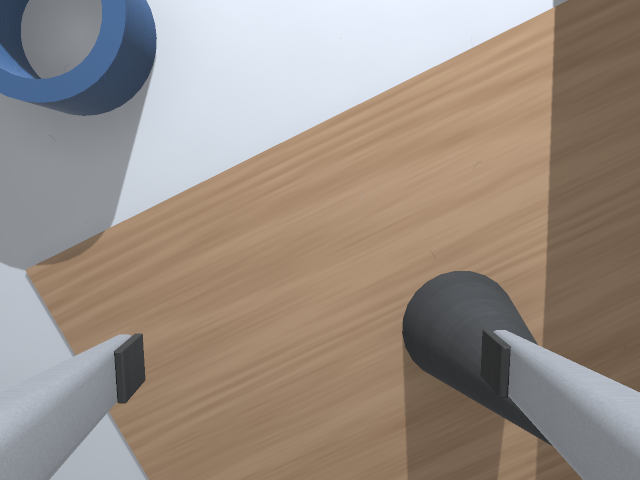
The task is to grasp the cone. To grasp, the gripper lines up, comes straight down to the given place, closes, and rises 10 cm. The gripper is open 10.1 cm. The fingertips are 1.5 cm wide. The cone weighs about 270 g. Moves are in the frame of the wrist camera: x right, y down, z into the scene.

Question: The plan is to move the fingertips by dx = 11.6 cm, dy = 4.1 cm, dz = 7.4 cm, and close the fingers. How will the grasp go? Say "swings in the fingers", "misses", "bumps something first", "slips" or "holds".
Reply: holds
